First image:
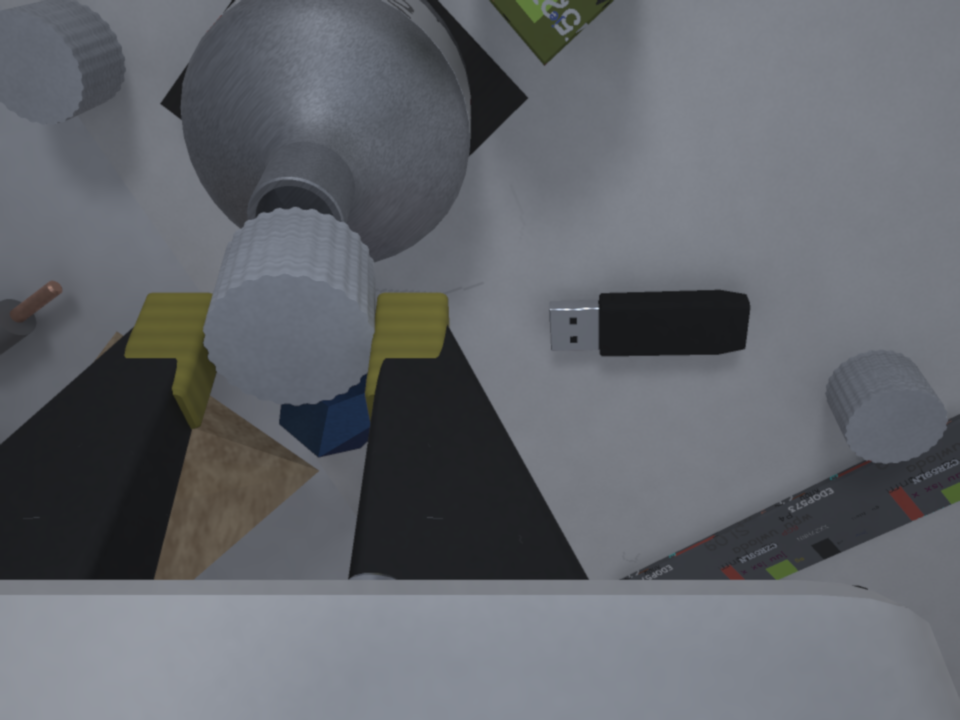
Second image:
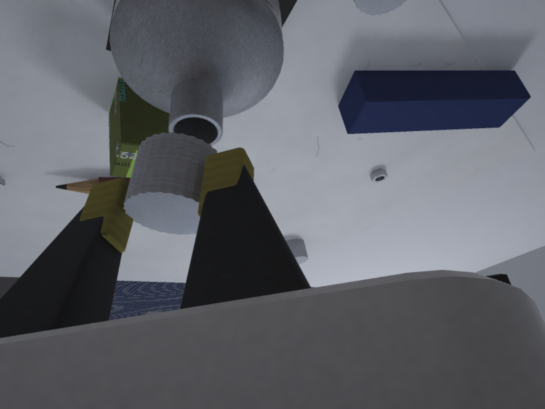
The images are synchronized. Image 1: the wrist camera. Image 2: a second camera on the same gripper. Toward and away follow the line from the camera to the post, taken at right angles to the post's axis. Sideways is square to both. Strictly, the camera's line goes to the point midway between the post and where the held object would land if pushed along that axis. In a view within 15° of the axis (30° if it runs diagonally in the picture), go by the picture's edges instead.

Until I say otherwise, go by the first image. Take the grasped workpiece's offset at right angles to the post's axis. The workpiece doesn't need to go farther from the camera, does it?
No, it doesn't.
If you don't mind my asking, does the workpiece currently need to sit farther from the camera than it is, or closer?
closer
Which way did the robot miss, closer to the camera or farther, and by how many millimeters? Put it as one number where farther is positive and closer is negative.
+1 mm
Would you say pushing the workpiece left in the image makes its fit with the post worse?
No
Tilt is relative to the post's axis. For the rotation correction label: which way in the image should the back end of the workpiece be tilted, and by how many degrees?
Left, 6°
